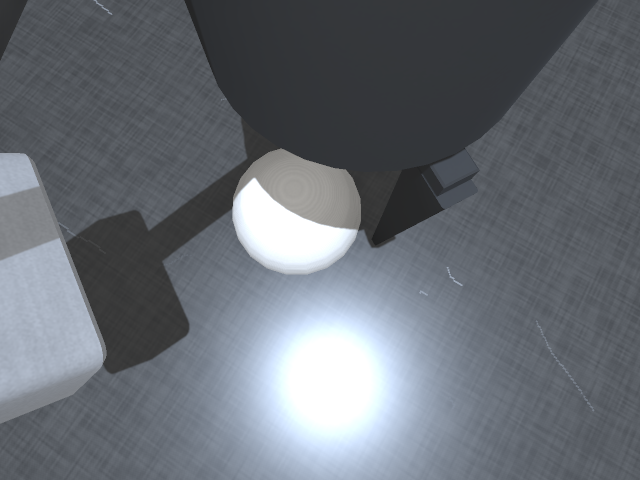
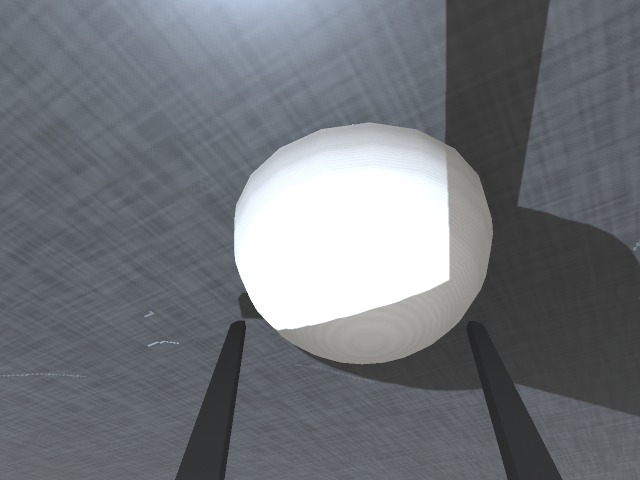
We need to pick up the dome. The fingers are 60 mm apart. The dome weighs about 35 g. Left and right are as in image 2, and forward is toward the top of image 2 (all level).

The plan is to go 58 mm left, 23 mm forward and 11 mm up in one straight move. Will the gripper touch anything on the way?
Yes
